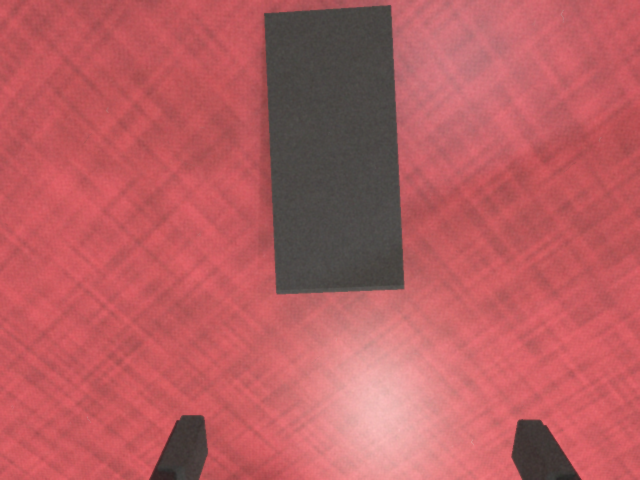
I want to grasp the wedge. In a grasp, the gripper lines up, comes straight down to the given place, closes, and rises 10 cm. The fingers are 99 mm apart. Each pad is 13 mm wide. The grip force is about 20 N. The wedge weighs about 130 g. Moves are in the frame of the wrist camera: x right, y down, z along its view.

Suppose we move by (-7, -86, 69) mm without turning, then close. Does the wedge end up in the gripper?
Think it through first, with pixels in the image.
Open fingertips: (228, 192) and (434, 193)
Their height above the table: 3 mm
Way in: clear.
The fingers overlap it by 31 mm from their tips.
Width at the pads: 53 mm
Once gripped, the pads press on it head-on.
Weight: about 130 g
Center of mass: (335, 184), 7 mm horizontally from the middle of where it's gripped
The pads can hold that.
Answer: Yes.
